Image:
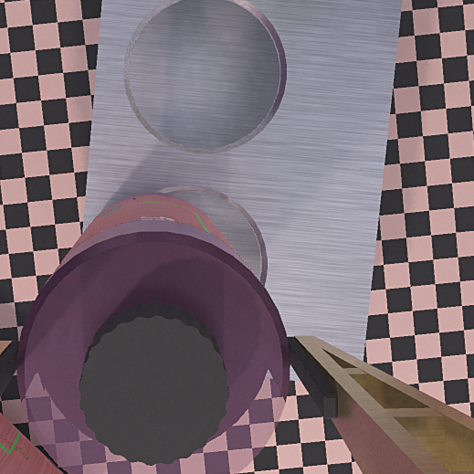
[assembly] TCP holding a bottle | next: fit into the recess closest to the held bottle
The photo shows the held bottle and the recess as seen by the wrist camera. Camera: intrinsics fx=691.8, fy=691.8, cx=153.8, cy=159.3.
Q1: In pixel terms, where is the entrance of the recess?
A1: [187, 265]
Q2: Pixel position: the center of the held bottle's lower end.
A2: [152, 267]
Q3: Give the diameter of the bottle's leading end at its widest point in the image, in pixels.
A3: 141 px
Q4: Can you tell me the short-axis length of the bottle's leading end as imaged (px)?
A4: 139 px
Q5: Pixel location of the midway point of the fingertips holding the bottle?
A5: [153, 347]
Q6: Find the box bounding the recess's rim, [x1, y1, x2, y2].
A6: [111, 190, 262, 339]
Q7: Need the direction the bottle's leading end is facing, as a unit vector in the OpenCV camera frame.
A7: [-0.01, -0.02, 1.00]
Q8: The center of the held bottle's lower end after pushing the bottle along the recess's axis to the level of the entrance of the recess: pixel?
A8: [152, 263]
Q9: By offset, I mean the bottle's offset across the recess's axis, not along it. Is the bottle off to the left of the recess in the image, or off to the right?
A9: It's off to the left.
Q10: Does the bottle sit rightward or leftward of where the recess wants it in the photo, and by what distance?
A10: Leftward, 13.9 mm
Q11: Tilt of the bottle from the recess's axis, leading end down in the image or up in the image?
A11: down
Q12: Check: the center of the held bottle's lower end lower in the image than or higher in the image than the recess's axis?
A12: higher
